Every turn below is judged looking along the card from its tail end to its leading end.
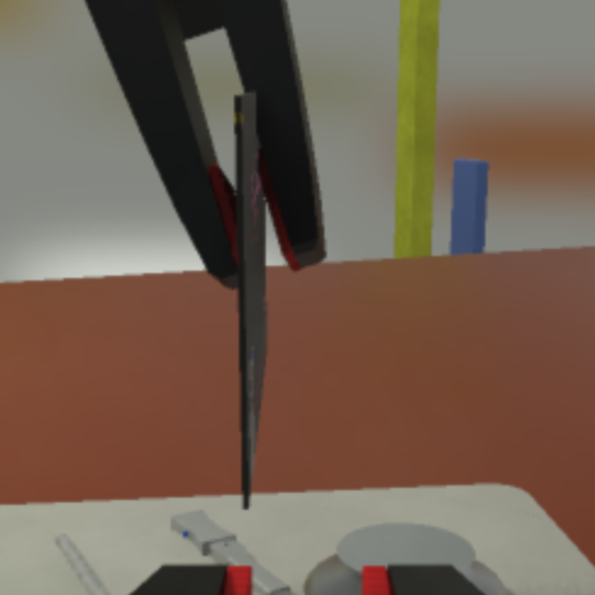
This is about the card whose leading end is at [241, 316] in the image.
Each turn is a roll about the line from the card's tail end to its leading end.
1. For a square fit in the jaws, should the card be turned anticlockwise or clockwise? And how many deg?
17.2 deg clockwise
